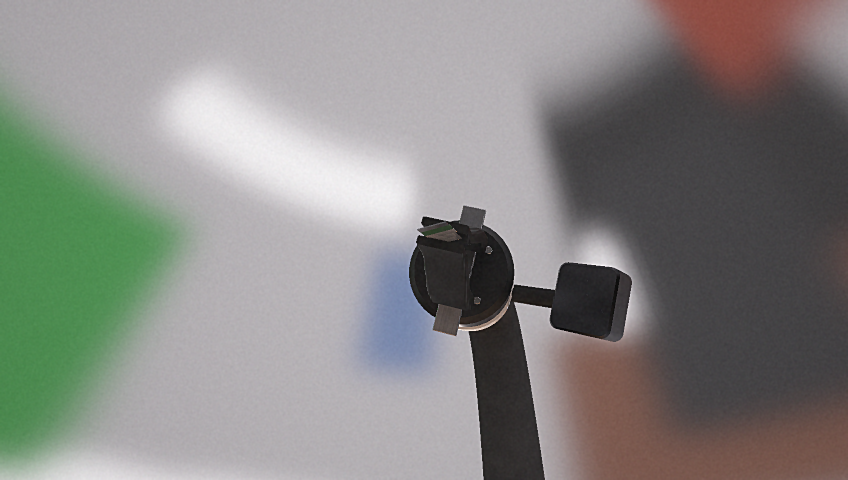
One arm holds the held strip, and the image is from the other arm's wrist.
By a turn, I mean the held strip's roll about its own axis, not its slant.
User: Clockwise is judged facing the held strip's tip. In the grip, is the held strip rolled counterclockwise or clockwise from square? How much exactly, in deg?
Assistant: counterclockwise, 24 deg
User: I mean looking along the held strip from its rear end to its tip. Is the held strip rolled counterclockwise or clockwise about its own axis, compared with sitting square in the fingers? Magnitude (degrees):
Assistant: clockwise, 24 deg
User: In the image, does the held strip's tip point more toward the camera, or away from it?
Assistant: toward
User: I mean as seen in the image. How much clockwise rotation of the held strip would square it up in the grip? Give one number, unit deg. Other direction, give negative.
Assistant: 24
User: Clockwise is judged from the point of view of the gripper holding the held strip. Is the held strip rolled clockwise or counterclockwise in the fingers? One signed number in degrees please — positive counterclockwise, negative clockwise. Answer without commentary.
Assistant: -24
